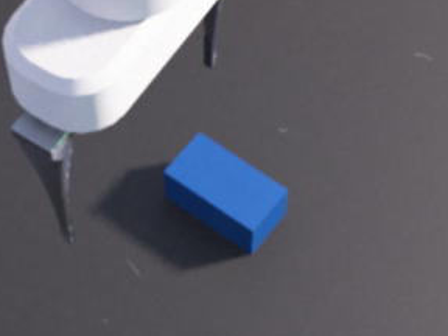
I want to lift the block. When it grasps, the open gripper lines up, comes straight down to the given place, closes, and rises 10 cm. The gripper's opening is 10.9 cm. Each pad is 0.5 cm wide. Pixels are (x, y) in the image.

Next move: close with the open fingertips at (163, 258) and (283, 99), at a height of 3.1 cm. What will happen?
The fingers miss it, and close on air.
